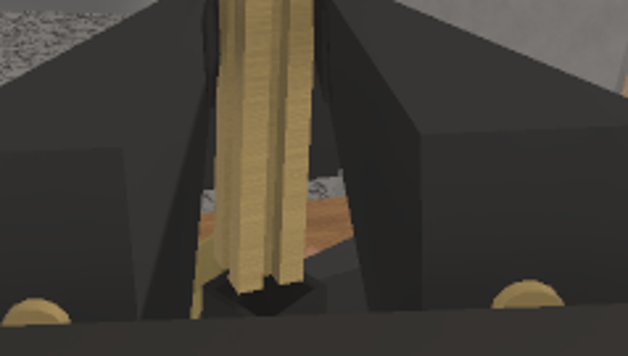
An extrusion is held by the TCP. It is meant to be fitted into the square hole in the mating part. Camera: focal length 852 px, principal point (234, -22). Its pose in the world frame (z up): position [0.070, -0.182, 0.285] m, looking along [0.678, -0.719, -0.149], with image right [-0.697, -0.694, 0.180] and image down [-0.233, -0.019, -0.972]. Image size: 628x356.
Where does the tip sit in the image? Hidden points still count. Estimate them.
(257, 267)
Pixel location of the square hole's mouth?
(264, 287)
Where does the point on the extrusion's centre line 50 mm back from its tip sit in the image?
(264, 52)
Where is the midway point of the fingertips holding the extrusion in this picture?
(264, 13)
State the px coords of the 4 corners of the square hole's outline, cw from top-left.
(214, 287), (262, 257), (314, 286), (266, 319)
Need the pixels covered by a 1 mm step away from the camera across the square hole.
2.8
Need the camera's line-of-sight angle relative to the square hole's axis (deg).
54°
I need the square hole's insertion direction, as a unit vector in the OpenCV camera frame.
[0.00, 0.96, 0.27]
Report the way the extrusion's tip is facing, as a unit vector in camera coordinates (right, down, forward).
[-0.02, 0.97, 0.24]
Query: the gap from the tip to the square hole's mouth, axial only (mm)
3.7 mm
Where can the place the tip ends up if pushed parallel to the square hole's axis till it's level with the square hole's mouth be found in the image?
(257, 282)
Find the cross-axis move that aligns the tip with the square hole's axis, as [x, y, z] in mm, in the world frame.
[-2.2, 0.1, 0.1]
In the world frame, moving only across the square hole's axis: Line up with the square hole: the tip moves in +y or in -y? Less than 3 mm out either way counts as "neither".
neither
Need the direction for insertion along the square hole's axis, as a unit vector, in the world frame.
[-0.04, -0.21, -0.98]
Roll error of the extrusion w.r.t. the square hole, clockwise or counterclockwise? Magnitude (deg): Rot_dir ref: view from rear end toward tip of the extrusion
clockwise, 24°
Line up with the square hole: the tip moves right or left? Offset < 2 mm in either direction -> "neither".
neither
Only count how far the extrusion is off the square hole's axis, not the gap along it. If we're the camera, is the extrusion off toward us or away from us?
away from us
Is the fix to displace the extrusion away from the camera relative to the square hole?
No
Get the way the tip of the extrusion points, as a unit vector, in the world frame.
[-0.05, -0.17, -0.98]
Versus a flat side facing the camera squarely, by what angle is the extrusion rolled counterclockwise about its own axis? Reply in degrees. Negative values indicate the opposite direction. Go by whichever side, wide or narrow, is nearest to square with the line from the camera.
24
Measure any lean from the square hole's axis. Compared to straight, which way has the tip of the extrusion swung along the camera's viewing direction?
Toward the camera
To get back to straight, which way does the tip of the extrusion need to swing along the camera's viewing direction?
Away from the camera
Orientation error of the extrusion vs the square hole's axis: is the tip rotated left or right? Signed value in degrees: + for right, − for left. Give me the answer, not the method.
-1
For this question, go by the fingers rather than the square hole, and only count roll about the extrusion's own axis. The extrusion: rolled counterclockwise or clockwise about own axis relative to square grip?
counterclockwise
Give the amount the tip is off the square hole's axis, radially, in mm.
2.2 mm
